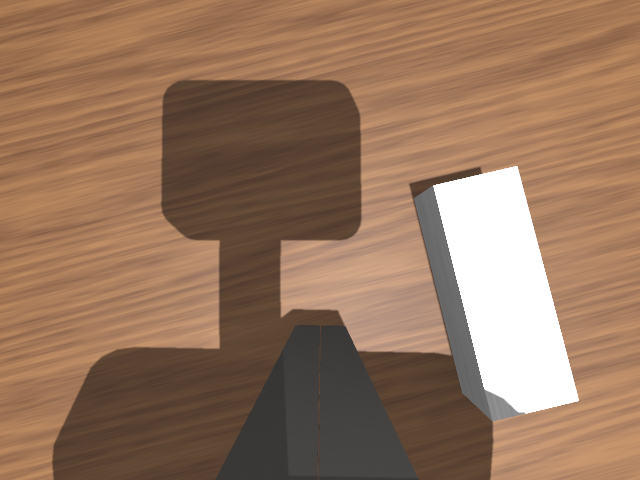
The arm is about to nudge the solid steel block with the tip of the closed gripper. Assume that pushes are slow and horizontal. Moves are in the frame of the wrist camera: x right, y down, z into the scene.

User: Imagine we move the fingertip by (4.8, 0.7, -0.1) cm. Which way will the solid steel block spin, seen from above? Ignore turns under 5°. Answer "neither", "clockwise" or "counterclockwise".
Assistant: counterclockwise

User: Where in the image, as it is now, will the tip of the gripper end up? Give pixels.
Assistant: (506, 358)

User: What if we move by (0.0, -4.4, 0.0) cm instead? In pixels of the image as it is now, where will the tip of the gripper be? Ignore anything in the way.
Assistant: (320, 157)

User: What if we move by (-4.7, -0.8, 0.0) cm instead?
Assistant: (136, 299)
